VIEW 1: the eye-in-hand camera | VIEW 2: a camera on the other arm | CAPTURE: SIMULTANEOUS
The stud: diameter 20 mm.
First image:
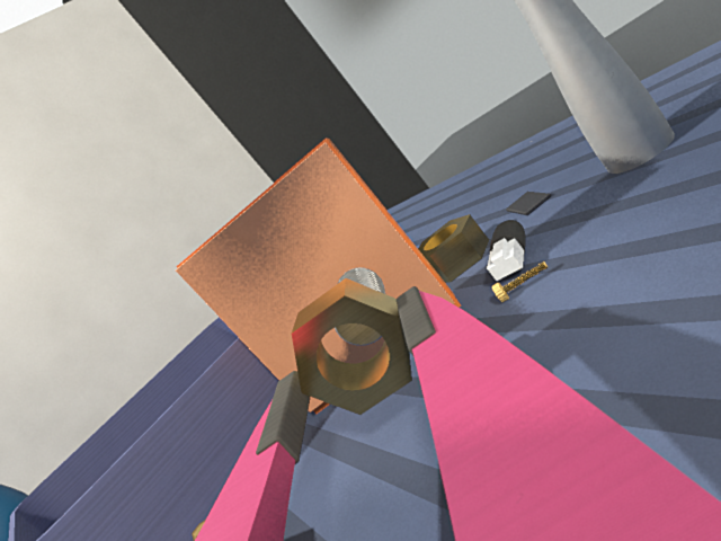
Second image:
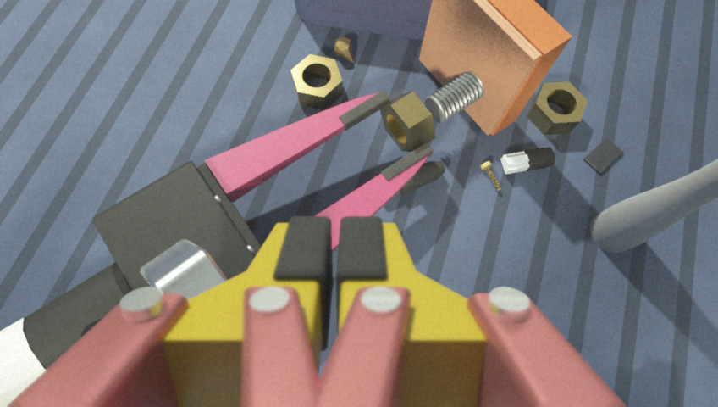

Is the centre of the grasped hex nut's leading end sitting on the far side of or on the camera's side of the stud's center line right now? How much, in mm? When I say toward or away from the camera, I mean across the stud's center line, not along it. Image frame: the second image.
Camera's side, 0.4 mm
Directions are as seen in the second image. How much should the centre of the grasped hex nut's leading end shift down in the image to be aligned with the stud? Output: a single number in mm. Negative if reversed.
2.6
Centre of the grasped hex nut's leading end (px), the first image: [353, 333]
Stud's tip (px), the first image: [360, 319]
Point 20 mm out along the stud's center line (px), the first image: [361, 343]
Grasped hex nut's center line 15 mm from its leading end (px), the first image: [352, 354]
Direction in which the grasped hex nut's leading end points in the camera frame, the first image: [-0.02, -0.26, 0.96]
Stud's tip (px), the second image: [433, 110]
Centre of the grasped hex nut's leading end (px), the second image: [418, 115]
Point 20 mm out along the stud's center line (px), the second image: [409, 126]
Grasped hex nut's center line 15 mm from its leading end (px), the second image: [399, 127]
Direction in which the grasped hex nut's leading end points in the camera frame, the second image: [0.82, -0.54, 0.20]
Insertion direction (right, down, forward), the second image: [0.81, -0.54, 0.22]
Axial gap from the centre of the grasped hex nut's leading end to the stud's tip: 11.3 mm
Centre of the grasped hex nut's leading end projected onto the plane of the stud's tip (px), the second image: [431, 106]
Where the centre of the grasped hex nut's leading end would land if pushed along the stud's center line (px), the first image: [353, 321]
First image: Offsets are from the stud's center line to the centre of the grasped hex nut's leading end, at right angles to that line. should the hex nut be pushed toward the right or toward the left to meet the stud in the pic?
toward the right
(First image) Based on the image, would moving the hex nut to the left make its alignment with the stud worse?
Yes
